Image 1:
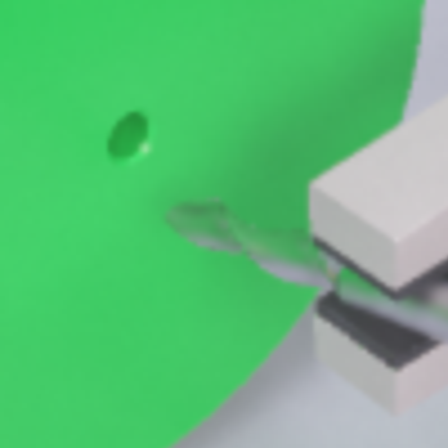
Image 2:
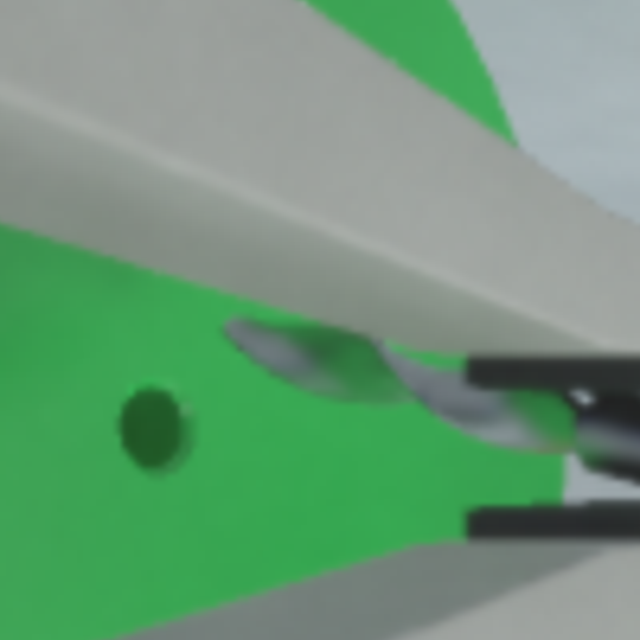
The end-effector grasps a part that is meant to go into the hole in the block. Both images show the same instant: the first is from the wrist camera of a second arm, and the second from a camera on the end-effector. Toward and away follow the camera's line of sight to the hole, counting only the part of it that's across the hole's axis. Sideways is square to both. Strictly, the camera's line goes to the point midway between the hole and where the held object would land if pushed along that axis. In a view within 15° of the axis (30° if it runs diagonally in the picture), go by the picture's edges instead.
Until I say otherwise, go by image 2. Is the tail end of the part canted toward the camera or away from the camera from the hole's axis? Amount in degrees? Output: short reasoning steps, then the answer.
If it were straight, the part would be seen about 50° from end-on
It's seen about 49° from end-on
Its tail end leans 50 - 49 = 1° toward the camera, so its leading end points away from the camera
=> Toward, 1 degree

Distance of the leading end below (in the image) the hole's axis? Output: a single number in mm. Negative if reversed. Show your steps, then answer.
Leading end at (250, 336), hole at (158, 426)
Gap along the axis ≈ 10.3 mm
Pushed straight in, it lands at (155, 338)
Its miss has a component of 88.6 px up in the image
Scale that way ≈ 10.97 px/mm
Offset = 88.6 / 10.97 = 8.1 mm
=> -8.1
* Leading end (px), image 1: (183, 212)
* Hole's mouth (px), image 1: (131, 138)
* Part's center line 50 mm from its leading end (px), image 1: (431, 306)
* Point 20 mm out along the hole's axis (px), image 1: (222, 199)
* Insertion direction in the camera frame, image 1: [-0.69, -0.44, 0.57]
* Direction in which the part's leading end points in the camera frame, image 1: [-0.68, -0.24, 0.70]
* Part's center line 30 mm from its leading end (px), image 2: (535, 412)
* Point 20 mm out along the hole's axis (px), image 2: (346, 425)
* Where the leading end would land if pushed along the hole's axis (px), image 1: (138, 181)

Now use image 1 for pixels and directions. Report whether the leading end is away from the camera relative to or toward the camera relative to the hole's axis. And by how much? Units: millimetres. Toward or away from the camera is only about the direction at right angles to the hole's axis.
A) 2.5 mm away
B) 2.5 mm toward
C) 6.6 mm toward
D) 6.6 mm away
D

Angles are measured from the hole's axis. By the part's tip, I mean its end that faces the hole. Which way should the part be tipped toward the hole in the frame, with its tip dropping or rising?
rising

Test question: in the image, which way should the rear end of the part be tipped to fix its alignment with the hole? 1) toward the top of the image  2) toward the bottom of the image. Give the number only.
2
